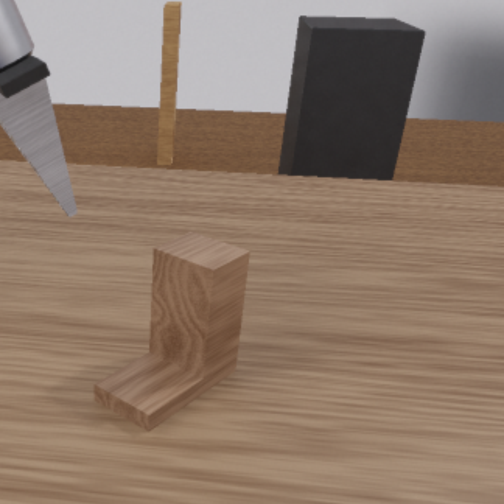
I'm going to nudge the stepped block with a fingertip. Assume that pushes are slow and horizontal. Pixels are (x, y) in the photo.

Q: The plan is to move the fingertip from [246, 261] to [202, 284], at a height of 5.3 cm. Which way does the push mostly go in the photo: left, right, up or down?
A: left

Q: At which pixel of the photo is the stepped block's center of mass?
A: [188, 324]

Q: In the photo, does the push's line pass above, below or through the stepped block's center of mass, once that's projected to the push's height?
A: Through it

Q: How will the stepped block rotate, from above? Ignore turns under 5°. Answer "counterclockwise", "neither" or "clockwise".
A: neither
